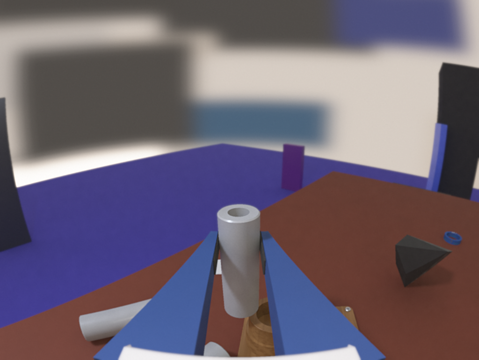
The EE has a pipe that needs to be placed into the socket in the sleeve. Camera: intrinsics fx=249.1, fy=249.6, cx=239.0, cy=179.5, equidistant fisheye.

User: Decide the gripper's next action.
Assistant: Move the pipe 24.8 mm to the right and 4.8 mm further from the camera. Then slide it straight in.
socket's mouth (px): [274, 313]
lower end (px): [241, 305]
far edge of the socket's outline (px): [274, 301]
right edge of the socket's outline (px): [292, 313]
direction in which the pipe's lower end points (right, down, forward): [0.03, 0.96, 0.29]
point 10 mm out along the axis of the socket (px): [275, 304]
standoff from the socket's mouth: 11.8 mm
